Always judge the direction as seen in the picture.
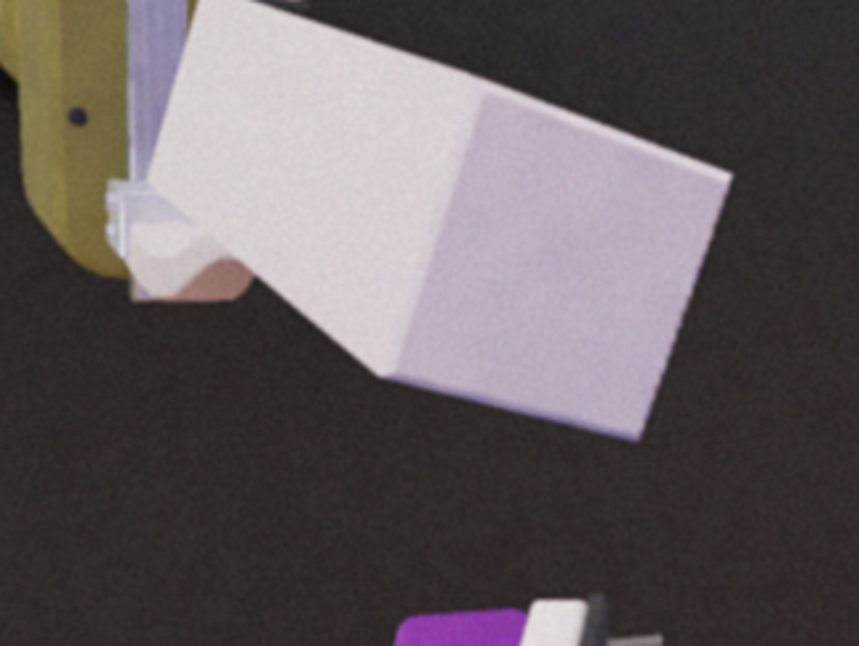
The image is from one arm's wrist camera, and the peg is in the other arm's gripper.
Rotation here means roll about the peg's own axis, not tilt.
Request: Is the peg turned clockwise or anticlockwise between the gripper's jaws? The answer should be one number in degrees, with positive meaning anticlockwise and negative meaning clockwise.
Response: -16.3

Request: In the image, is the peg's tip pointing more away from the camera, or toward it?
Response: toward

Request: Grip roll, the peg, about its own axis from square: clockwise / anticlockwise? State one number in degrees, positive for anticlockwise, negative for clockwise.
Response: -16.3
